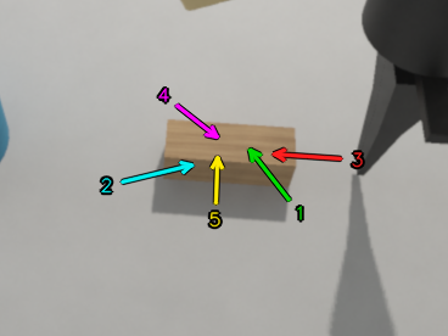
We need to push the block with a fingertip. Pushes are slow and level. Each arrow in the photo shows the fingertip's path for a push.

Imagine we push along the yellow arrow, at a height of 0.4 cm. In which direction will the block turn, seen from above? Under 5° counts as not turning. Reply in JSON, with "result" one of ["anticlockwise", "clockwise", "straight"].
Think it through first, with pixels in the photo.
The push goes from [216, 203] to [217, 158].
In the photo, it goes mostly up.
The center of mass is at [228, 153]. Projected to the push's height, it's at [227, 160].
The push's line passes left of the center of mass.
Pushing up, left of the center of mass, turns it clockwise.
Answer: {"result": "clockwise"}
